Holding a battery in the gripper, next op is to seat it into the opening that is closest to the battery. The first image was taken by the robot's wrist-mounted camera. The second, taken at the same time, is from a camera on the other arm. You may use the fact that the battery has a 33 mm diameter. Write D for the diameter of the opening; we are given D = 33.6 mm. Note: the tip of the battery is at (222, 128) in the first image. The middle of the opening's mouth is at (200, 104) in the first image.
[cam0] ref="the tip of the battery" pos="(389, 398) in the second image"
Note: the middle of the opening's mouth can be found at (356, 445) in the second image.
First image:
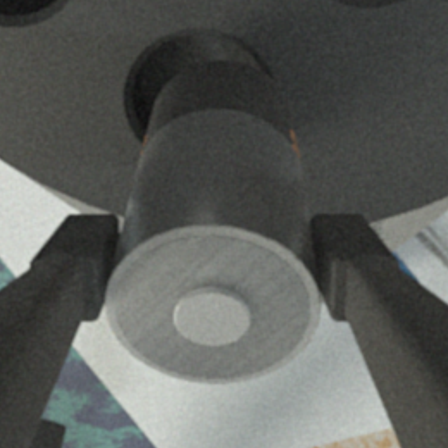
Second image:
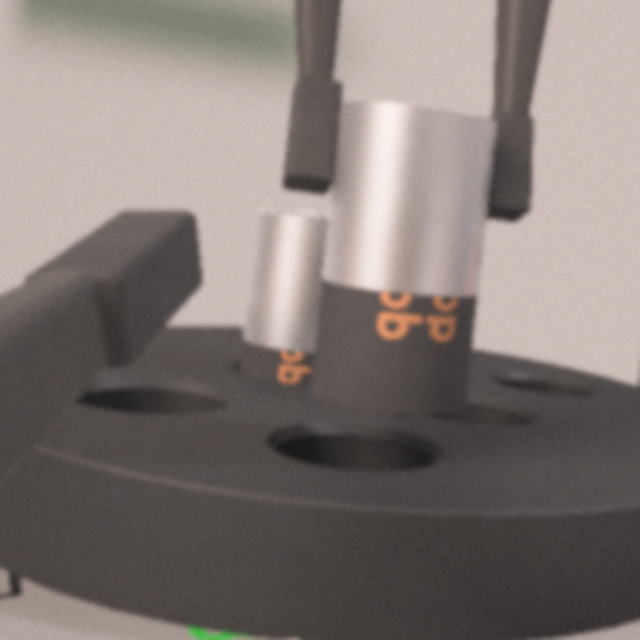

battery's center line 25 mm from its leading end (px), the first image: (219, 186)
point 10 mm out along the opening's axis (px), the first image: (199, 123)
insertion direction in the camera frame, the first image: [0.00, -0.59, 0.81]
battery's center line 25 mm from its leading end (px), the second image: (401, 281)
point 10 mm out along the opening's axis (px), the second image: (362, 398)
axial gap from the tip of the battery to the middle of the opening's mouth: 10.5 mm
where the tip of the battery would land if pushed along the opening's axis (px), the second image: (382, 447)
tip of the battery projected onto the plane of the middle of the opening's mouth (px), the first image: (222, 108)

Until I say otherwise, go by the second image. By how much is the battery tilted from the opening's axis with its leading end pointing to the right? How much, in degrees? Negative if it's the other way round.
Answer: +1

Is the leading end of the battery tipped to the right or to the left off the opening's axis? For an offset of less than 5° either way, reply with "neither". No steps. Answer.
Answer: neither

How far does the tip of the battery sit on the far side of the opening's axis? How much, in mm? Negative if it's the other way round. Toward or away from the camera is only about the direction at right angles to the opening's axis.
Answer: +0.1

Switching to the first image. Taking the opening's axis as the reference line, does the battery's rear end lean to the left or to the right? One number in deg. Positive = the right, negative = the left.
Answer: -1
